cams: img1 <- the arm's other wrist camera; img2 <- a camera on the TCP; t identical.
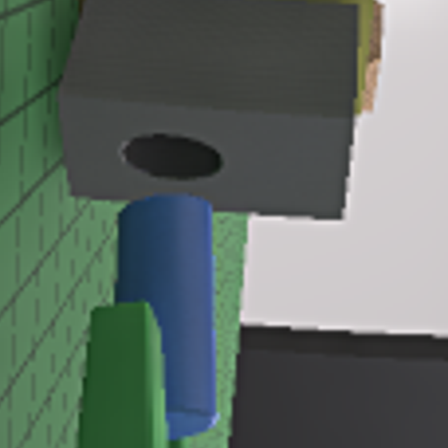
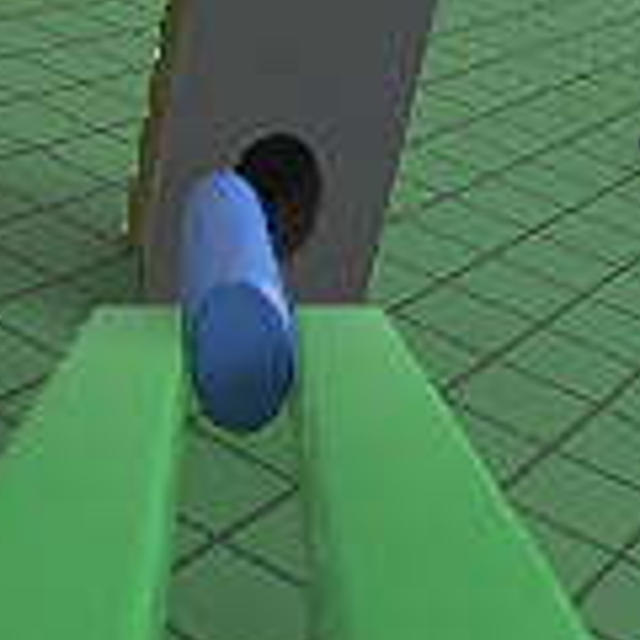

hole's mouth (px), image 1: (171, 158)
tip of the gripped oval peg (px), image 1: (164, 210)
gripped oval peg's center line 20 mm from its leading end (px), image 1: (163, 362)
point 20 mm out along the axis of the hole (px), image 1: (144, 293)
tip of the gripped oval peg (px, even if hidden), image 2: (222, 236)
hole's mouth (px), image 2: (271, 201)
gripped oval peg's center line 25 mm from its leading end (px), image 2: (240, 344)
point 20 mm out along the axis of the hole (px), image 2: (283, 306)
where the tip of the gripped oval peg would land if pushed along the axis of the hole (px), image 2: (220, 181)
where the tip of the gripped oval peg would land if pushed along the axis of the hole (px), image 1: (179, 133)

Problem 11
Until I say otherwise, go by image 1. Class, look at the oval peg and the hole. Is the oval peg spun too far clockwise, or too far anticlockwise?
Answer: anticlockwise

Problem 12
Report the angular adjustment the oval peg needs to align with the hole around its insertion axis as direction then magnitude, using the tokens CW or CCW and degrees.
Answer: CW 11.2

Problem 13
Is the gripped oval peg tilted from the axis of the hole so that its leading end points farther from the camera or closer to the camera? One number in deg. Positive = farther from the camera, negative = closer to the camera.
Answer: +1.0

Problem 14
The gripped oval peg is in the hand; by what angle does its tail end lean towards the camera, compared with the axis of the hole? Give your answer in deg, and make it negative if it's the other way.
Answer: +1.0

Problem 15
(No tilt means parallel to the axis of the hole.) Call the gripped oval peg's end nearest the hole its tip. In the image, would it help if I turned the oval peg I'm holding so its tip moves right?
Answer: Yes

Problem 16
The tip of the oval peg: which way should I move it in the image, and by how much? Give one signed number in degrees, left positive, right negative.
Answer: -8.1°

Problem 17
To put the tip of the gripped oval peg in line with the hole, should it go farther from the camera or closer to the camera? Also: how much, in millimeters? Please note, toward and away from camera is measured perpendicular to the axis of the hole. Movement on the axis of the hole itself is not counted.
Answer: farther, 4.7 mm

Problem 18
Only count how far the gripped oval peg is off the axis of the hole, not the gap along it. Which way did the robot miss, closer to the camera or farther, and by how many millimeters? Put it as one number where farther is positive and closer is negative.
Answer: -4.7 mm

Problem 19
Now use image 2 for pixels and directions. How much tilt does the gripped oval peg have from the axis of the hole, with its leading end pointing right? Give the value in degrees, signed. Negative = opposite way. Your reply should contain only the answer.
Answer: -2.3

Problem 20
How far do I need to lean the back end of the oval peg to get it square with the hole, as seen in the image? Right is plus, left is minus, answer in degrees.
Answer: -2.3°

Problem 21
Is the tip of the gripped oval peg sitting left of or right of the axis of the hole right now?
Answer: left
